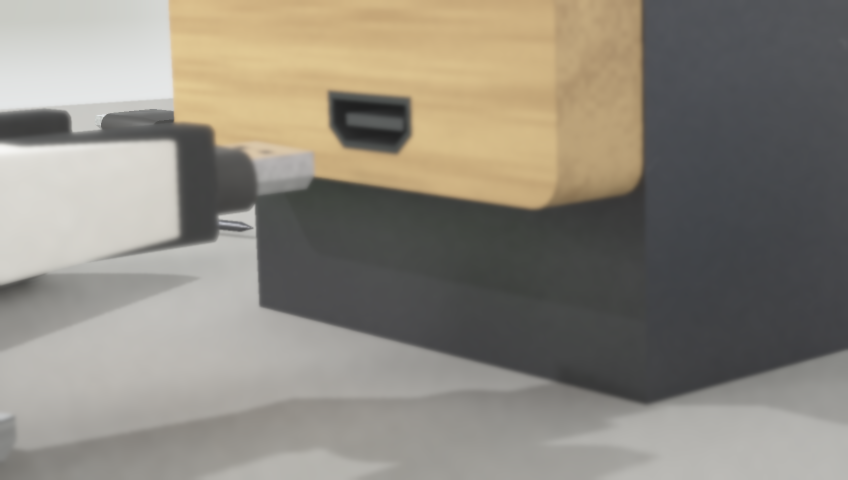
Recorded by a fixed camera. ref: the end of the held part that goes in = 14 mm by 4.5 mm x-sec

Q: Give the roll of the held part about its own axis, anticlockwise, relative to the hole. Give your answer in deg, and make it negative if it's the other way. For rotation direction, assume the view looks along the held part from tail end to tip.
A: 0
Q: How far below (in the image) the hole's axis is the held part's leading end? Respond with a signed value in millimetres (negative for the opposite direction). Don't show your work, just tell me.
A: 4
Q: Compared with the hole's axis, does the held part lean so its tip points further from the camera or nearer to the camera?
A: Nearer
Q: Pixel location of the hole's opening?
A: (369, 122)
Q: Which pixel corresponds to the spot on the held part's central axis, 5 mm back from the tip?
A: (249, 169)
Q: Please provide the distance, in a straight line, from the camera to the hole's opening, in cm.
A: 21.2 cm
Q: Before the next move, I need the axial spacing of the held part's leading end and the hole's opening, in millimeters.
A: 13 mm
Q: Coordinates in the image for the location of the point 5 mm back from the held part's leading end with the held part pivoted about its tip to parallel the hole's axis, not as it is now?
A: (251, 169)
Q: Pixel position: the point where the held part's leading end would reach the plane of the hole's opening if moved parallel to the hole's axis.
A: (370, 154)
